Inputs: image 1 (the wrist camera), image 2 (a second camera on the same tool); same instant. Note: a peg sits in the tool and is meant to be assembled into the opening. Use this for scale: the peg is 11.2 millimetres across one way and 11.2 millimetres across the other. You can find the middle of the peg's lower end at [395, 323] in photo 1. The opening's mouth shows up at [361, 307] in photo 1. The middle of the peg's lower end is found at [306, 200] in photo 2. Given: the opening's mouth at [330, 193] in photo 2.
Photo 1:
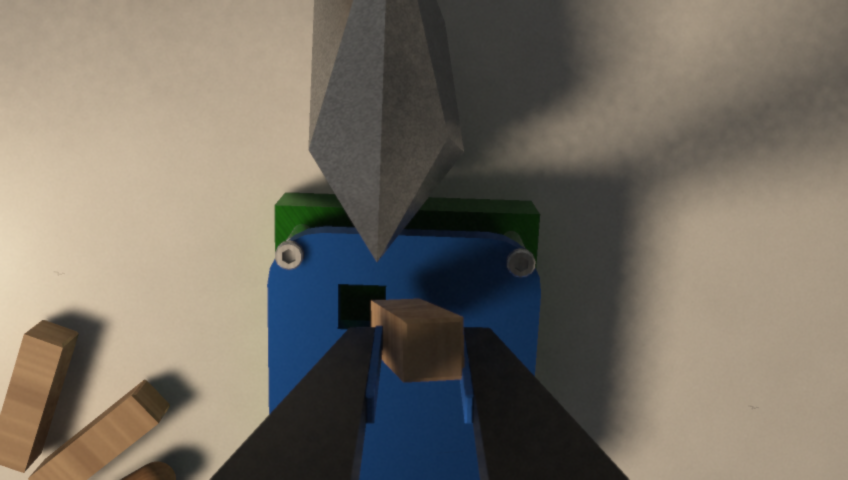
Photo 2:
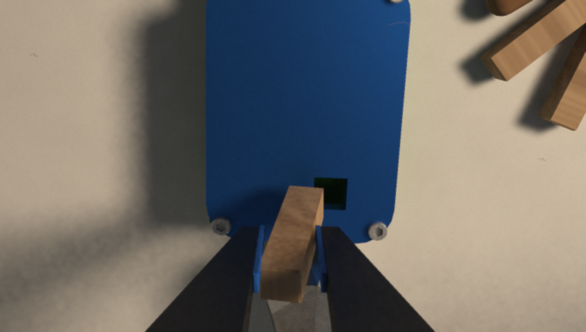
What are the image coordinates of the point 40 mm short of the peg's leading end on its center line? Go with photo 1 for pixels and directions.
[430, 347]
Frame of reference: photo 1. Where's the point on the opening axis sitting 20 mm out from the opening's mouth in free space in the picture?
[355, 337]
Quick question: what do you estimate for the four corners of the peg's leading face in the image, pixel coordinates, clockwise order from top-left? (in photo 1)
[373, 303], [415, 301], [416, 343], [374, 345]
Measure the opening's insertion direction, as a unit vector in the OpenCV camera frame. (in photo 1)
[0.00, -0.25, 0.97]
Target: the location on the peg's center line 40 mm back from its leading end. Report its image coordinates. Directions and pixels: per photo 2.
[282, 278]
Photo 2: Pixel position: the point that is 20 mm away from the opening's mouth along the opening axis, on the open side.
[334, 213]
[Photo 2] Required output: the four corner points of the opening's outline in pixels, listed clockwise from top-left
[314, 177], [347, 178], [345, 210], [312, 209]
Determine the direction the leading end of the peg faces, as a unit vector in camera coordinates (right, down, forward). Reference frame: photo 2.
[0.19, -0.47, 0.86]
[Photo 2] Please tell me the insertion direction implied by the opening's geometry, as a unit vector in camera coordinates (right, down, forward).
[0.00, -0.25, 0.97]
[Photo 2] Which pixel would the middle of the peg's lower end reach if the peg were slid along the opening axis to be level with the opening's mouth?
[306, 192]
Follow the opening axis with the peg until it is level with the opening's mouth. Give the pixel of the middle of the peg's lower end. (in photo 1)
[396, 309]
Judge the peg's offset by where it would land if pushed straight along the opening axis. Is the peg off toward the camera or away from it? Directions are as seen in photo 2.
toward
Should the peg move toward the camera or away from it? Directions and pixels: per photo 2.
away
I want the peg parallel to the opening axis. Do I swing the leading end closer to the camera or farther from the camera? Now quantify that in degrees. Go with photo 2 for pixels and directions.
Farther, 12 deg
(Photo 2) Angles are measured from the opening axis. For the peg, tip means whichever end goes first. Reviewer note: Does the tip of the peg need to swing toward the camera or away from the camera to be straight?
The tip needs to swing 12° away from the camera.
